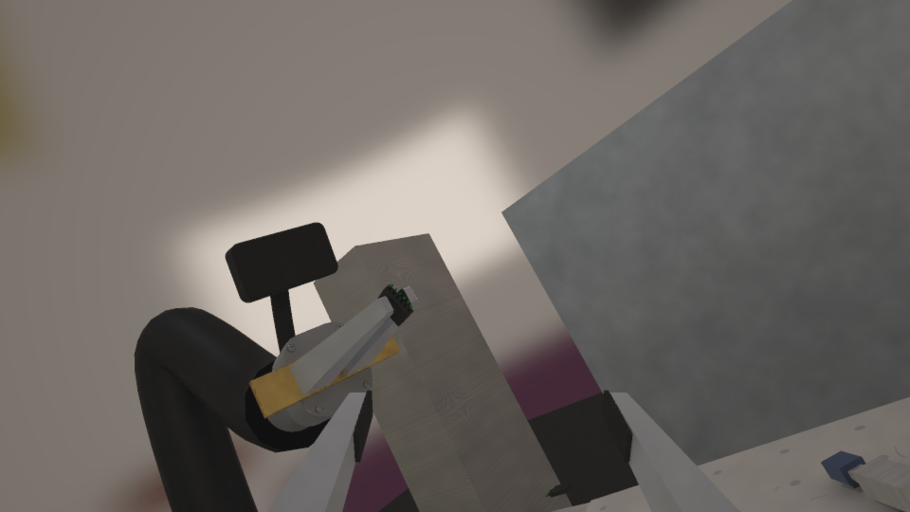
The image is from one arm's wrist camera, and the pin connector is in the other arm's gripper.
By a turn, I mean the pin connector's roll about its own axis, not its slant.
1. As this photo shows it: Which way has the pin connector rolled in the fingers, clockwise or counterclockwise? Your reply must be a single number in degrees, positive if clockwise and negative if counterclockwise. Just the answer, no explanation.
-15
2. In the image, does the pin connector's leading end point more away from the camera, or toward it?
Toward
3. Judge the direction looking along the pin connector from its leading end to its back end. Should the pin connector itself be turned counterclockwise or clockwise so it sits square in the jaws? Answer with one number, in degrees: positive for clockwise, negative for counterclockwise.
15
